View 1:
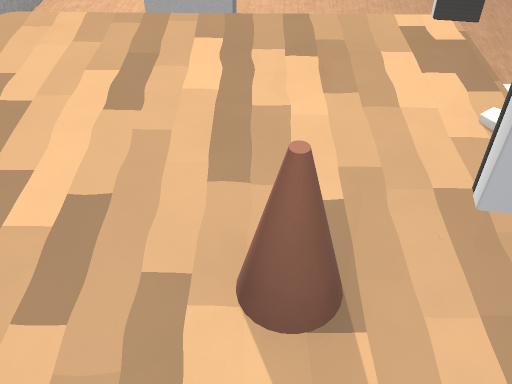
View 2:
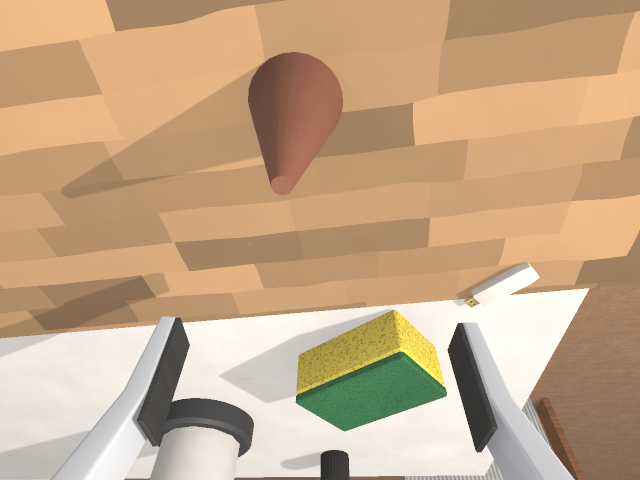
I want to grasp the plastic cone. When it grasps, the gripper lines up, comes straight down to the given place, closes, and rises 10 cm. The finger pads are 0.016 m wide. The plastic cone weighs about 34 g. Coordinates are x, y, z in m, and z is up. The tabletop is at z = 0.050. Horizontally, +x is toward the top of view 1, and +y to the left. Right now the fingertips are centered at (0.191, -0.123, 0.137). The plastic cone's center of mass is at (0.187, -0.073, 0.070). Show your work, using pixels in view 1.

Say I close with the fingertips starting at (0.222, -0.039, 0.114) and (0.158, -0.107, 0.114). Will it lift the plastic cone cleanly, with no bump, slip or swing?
Open fingertips: (199, 99) and (431, 223)
Their height above the table: 0.064 m
Way in: clear.
The fingers overlap it by 0.004 m from their tips.
Width at the pads: 0.008 m
Once gripped, the pads press on it about 15° from head-on.
Weight: about 34 g
Center of mass: (291, 253), 0.000 m horizontally from the middle of where it's gripped
The pads can hold that.
Answer: Yes
